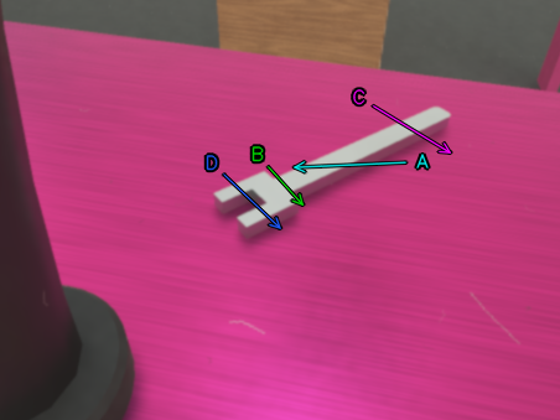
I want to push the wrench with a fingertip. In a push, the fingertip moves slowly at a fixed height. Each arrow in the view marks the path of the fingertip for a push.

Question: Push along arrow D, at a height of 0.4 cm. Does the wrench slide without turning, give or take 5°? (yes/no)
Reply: no
